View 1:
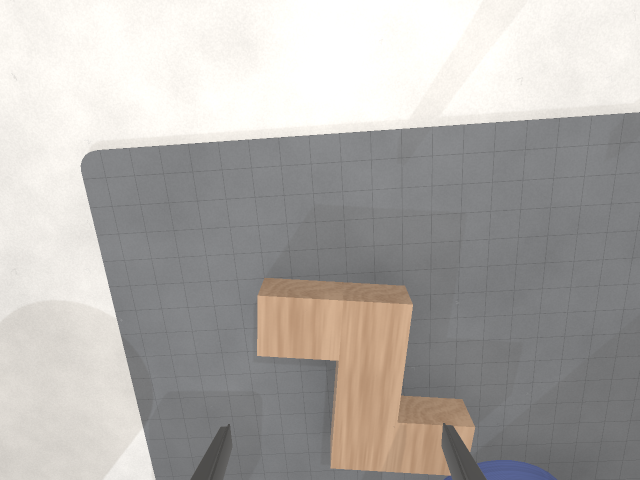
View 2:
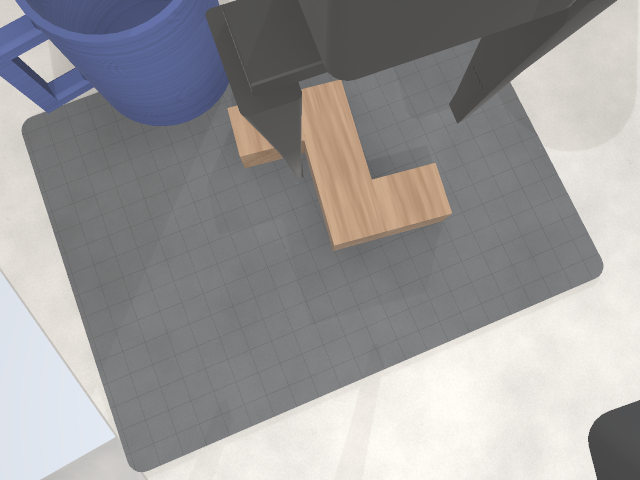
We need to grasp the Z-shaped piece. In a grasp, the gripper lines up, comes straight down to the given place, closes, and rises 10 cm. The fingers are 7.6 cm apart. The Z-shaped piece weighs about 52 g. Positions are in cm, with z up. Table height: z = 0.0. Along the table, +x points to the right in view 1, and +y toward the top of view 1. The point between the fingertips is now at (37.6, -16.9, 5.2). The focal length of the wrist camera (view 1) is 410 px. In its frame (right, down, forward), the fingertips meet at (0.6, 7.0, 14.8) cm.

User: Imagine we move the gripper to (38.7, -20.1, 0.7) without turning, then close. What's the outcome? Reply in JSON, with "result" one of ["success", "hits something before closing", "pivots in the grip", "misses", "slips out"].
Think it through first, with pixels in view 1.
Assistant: Open fingertips: (278, 417) and (433, 416)
Their height above the table: 0.7 cm
Way in: a finger hits the Z-shaped piece at (439, 443).
Answer: {"result": "hits something before closing"}

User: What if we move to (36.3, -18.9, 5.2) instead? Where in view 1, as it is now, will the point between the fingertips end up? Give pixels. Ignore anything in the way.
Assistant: (299, 476)

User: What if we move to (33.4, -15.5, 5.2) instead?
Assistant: (217, 401)

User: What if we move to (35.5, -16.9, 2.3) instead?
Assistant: (285, 382)

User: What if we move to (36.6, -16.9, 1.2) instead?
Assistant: (312, 367)
